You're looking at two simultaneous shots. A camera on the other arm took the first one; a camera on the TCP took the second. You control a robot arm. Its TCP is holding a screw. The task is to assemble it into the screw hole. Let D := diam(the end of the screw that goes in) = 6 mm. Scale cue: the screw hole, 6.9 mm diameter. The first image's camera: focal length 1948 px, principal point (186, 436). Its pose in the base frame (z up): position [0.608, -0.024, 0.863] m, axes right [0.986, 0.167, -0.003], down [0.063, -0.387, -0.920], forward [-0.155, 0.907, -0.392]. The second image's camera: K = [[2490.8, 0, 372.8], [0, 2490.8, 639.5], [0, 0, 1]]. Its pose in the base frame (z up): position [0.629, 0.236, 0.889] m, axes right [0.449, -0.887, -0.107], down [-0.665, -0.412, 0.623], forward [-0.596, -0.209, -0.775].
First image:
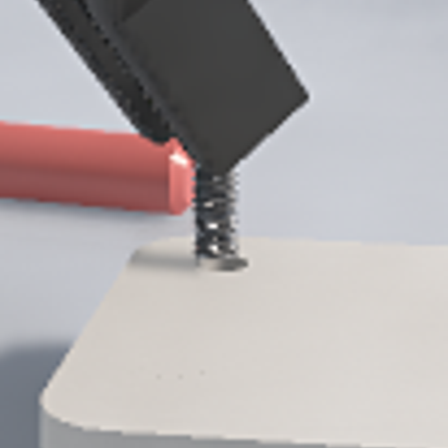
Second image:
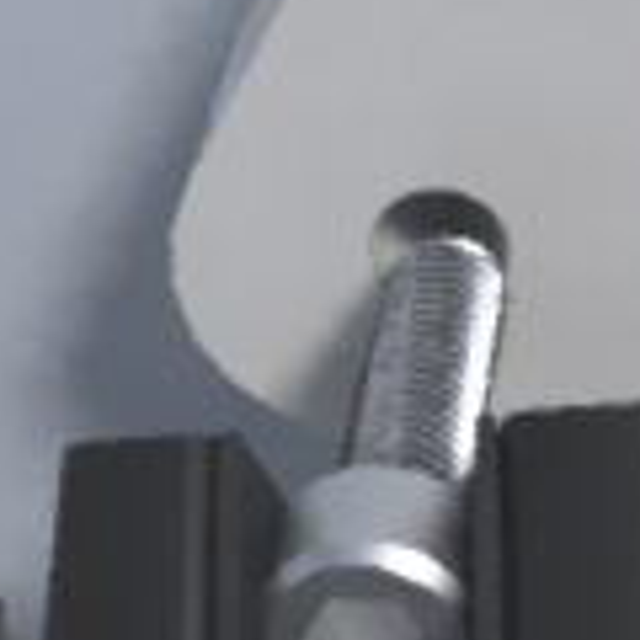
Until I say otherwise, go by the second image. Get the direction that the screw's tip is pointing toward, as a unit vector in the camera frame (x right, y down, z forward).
[0.14, -0.62, 0.77]

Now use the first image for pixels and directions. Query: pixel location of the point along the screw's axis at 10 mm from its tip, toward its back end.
(214, 179)

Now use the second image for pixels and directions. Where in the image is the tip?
(448, 288)

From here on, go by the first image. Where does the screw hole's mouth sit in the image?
(221, 263)

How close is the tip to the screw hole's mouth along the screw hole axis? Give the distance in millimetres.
1.5 mm

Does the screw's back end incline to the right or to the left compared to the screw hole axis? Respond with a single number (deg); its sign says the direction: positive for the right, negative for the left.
-1

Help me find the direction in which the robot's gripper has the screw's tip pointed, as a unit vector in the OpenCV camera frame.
[0.02, 0.93, 0.36]

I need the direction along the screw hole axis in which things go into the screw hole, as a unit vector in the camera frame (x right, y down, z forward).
[0.00, 0.92, 0.39]

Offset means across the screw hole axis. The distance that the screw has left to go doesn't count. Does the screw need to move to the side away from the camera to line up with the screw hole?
Yes

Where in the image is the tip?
(215, 254)

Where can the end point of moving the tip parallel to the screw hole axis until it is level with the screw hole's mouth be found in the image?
(215, 265)

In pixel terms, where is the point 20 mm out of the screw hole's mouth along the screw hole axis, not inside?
(222, 113)

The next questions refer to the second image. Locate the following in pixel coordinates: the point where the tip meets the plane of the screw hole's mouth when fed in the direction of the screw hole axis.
(451, 271)

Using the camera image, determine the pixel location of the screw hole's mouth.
(439, 252)

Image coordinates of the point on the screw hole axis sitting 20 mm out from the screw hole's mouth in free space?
(398, 492)

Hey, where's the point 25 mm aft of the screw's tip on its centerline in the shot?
(376, 609)

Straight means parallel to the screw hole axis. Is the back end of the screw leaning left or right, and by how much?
Left, 2°
